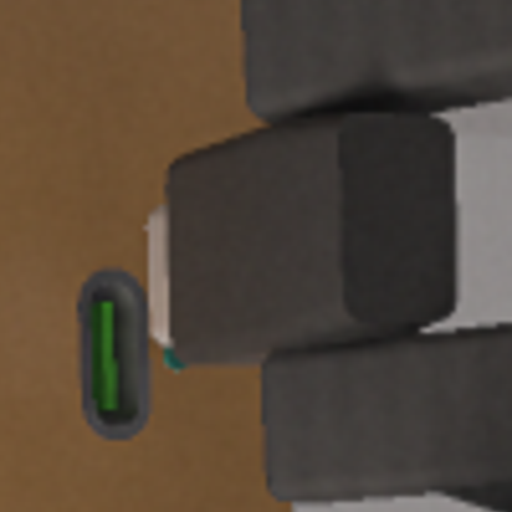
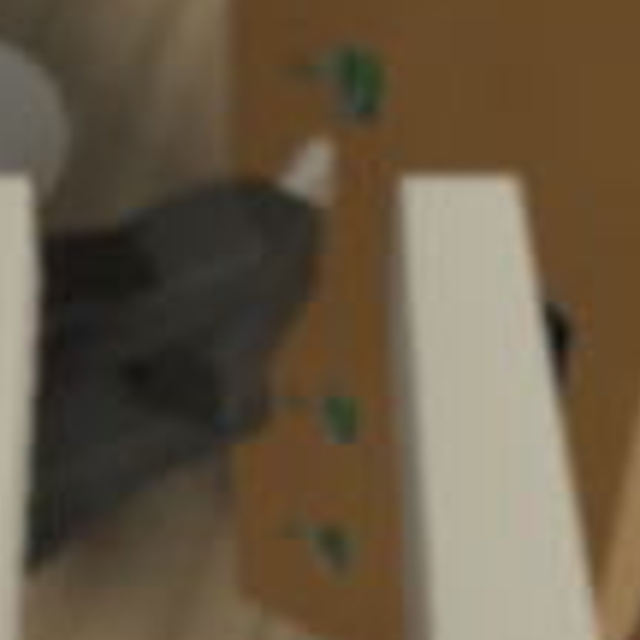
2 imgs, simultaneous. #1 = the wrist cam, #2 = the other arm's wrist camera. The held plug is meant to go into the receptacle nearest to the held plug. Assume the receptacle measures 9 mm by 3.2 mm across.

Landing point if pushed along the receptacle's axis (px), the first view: [114, 290]
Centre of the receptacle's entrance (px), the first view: [114, 354]
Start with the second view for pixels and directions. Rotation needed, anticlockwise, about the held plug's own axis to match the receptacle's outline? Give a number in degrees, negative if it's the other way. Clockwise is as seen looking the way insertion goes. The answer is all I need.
0
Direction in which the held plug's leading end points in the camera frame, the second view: [0.47, -0.63, 0.62]
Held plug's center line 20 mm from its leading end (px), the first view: [352, 230]
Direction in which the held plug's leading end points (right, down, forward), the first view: [-0.36, -0.07, 0.93]
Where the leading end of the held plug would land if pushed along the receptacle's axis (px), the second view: [354, 113]
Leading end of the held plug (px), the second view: [319, 166]
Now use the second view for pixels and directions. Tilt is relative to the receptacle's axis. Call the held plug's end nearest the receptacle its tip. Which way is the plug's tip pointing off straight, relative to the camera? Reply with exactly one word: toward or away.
away
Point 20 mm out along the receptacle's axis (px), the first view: [290, 314]
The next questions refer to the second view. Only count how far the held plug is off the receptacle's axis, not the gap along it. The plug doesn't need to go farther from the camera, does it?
No, it doesn't.
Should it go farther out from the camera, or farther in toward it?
Farther in toward the camera, 3.8 mm.
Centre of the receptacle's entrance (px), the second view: [357, 85]
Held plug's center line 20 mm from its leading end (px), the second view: [208, 345]
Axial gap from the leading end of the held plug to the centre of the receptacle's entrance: 0.0064 m
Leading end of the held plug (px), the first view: [165, 276]
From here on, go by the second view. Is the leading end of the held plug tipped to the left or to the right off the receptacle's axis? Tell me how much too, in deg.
Left, 1°
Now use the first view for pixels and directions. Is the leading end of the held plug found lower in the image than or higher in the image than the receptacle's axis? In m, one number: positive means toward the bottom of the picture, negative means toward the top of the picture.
-0.0038
